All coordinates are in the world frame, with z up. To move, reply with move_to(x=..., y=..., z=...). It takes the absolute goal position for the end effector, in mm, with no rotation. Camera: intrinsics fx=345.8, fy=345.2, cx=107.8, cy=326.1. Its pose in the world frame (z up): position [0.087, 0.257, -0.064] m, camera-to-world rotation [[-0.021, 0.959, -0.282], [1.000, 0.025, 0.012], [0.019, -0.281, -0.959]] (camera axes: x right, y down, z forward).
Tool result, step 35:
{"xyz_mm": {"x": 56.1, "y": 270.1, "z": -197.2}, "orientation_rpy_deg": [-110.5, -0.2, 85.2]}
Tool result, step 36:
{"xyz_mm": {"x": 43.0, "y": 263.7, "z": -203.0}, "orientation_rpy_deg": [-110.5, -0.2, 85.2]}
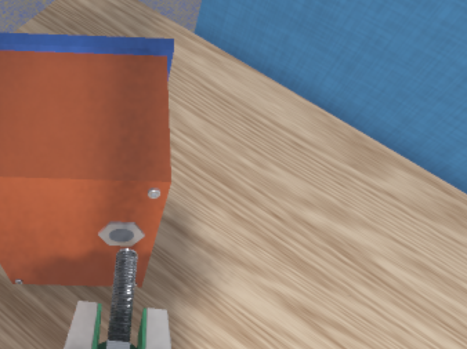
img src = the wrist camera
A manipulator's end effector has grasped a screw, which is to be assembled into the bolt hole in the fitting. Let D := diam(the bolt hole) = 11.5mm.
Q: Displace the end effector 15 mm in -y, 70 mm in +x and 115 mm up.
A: move_to(x=113.0, y=248.7, z=-88.0)
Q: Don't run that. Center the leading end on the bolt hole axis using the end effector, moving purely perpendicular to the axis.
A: move_to(x=43.0, y=260.9, z=-199.8)
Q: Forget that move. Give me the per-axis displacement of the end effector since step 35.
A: {"x": -13.1, "y": -6.4, "z": -5.8}
